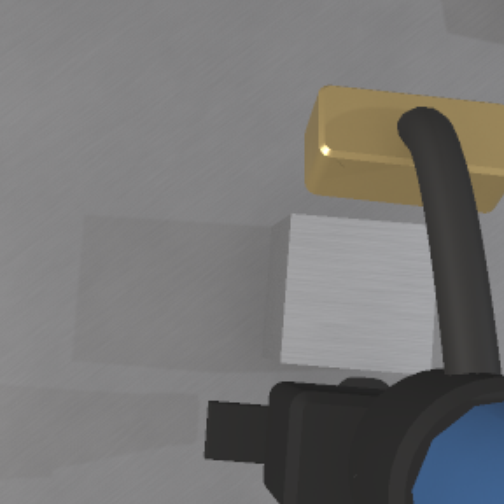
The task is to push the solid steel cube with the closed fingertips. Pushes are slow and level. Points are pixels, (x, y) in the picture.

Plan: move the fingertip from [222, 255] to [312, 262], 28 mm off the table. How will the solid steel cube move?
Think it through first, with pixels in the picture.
In the picture, it goes mostly right.
The center of mass is at [345, 295].
The push's line passes above the center of mass.
Pushing right, above the center of mass, turns it clockwise.
Answer: It slides, and turns clockwise by about 10° (seen from above).
